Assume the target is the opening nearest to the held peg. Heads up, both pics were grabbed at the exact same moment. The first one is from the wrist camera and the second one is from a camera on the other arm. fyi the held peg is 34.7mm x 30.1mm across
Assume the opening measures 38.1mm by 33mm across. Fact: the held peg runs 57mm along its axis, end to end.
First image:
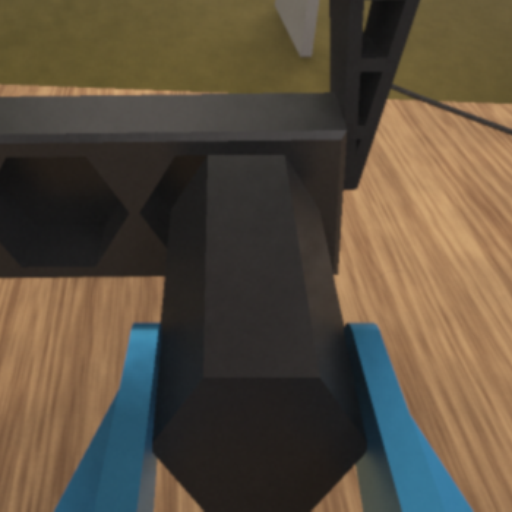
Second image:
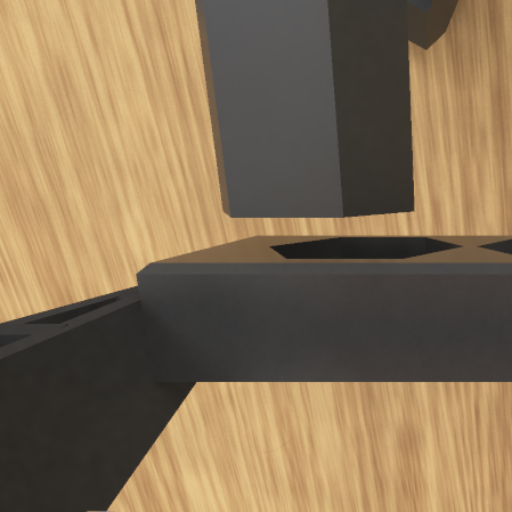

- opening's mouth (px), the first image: (216, 212)
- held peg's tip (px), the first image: (245, 209)
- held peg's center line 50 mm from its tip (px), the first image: (257, 407)
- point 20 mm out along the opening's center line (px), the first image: (216, 272)
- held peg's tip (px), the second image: (318, 211)
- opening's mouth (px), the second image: (366, 246)
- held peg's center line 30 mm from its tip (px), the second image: (302, 25)
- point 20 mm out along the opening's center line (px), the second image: (359, 137)
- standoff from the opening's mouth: 0.71 cm
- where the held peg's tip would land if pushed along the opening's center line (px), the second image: (322, 250)
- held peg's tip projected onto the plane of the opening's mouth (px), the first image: (244, 190)
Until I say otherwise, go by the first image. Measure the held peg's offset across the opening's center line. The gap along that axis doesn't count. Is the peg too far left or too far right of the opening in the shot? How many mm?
Right, 6.9 mm
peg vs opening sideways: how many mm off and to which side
6.9 mm, right
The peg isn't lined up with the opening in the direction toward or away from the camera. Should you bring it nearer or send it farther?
Farther
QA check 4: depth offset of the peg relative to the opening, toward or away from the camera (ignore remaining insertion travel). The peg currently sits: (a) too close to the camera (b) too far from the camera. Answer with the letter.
a
